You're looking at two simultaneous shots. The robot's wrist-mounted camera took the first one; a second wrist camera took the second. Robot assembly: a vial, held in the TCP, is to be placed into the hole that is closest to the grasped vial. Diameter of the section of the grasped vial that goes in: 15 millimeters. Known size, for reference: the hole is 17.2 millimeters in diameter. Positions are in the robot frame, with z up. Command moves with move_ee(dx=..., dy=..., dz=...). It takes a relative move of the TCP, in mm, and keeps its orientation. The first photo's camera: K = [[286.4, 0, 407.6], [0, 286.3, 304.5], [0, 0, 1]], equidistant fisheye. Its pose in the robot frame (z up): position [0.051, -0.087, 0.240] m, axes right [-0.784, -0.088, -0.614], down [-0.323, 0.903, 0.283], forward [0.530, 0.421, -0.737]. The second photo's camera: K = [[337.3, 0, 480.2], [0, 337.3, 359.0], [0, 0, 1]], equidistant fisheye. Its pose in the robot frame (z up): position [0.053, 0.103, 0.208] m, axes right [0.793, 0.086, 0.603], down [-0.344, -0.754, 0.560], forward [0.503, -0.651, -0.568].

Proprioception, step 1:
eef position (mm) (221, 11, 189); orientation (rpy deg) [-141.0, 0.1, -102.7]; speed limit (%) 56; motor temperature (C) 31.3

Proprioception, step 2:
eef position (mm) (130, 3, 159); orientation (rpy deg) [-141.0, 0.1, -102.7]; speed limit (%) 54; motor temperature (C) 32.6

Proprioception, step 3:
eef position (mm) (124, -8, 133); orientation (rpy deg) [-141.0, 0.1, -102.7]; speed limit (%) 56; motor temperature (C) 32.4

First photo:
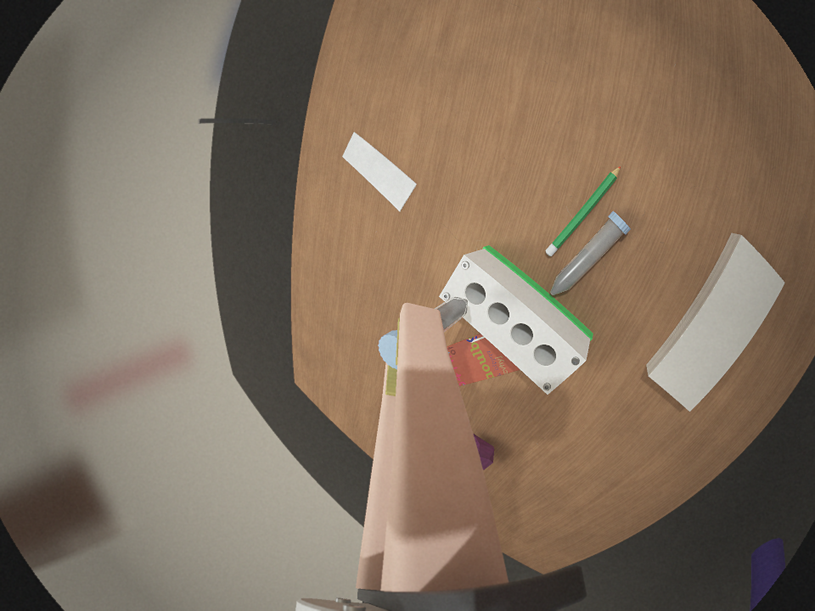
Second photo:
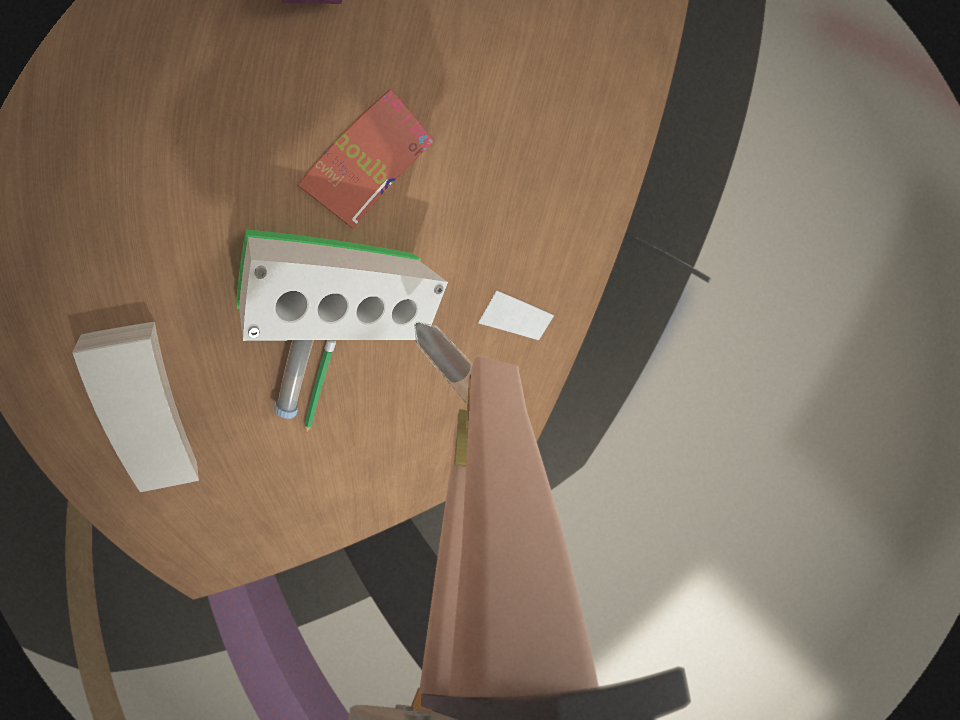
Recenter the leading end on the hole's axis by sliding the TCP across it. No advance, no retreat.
move_ee(dx=0, dy=-1, dz=0)
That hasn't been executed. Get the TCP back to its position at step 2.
move_ee(dx=6, dy=11, dz=26)
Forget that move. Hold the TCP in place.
move_ee(dx=0, dy=0, dz=0)
